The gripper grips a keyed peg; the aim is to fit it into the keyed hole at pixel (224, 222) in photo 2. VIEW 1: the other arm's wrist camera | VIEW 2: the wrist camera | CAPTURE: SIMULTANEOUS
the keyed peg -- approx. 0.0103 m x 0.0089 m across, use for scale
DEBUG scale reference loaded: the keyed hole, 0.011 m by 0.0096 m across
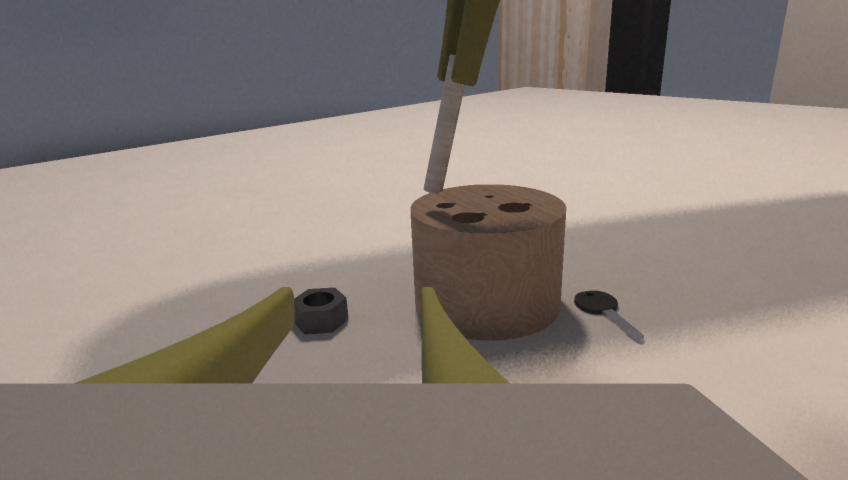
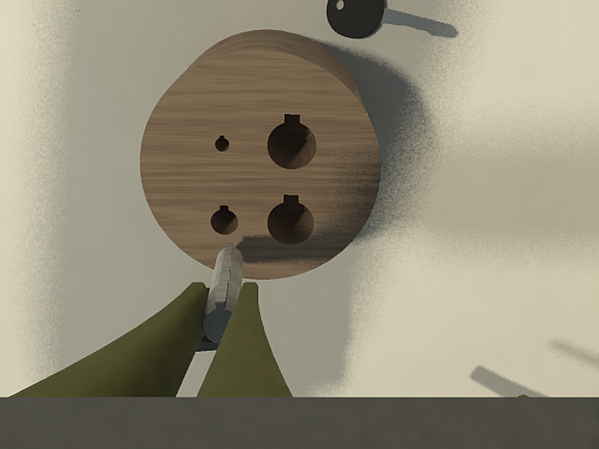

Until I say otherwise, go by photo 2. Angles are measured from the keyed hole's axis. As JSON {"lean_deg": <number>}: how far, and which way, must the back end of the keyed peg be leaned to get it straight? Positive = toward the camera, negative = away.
{"lean_deg": -13}
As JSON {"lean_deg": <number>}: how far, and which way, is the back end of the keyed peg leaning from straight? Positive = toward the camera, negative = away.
{"lean_deg": 13}
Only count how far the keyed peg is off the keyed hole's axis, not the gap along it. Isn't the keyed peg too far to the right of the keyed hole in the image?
Yes
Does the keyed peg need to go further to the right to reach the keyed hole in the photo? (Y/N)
N
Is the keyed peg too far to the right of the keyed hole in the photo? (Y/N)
Y
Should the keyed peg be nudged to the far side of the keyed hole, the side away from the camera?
No
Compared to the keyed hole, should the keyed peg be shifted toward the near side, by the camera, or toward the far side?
Toward the near side, 8.3 mm.
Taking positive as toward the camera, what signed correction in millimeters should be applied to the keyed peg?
+8.3 mm
